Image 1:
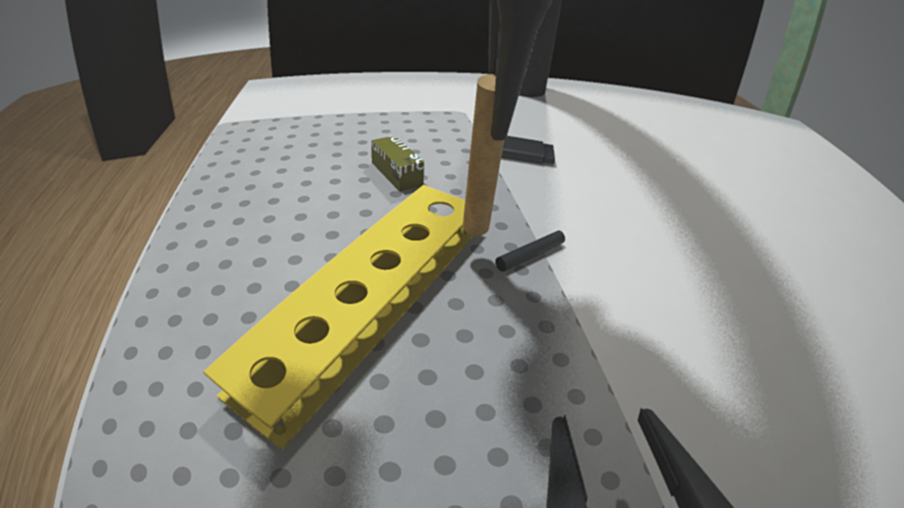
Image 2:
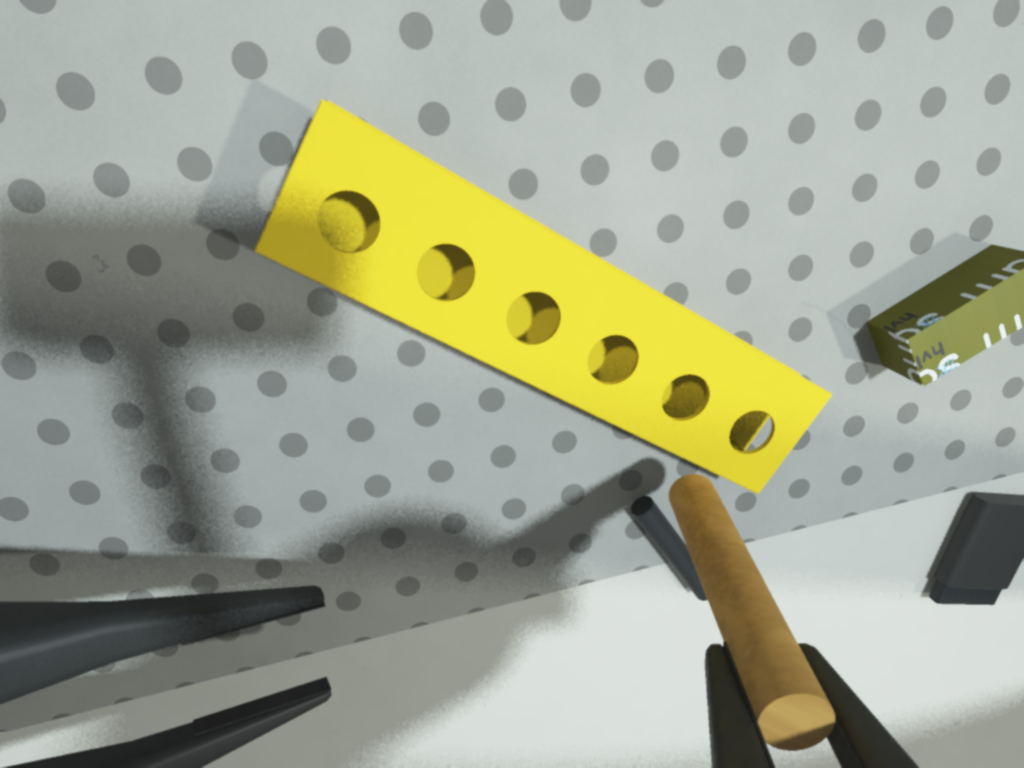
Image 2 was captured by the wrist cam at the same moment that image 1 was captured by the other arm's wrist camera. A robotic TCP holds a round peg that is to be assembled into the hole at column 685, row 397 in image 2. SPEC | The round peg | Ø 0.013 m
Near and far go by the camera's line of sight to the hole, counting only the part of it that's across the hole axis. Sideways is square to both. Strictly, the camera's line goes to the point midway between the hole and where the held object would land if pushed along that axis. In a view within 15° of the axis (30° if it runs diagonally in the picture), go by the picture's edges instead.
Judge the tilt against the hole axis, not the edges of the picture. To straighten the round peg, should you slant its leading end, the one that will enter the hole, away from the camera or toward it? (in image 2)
toward
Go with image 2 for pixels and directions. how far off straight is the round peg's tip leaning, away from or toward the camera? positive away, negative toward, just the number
+9°
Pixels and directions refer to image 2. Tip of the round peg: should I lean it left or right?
Left.
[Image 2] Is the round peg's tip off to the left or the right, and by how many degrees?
The right, 7°
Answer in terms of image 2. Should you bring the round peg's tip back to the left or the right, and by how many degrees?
The left, 7°
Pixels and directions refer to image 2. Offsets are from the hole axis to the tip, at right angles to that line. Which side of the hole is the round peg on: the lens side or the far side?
the far side
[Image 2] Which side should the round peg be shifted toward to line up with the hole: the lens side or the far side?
the lens side
